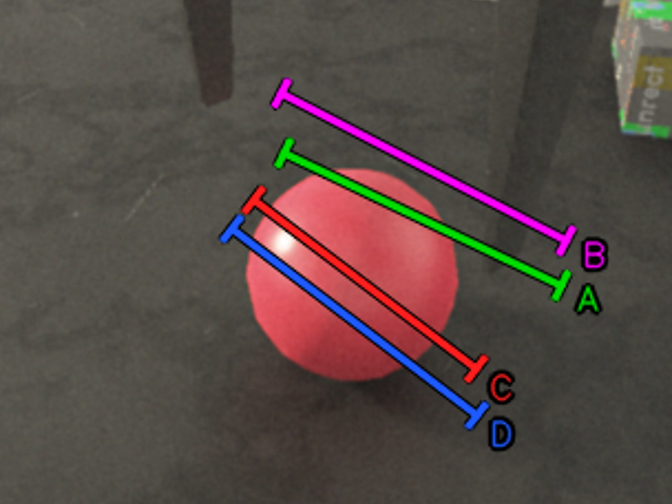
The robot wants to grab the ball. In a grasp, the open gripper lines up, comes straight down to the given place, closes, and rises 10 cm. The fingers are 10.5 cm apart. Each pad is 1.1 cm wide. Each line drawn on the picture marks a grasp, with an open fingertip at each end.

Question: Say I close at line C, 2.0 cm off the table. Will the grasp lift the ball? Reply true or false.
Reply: true
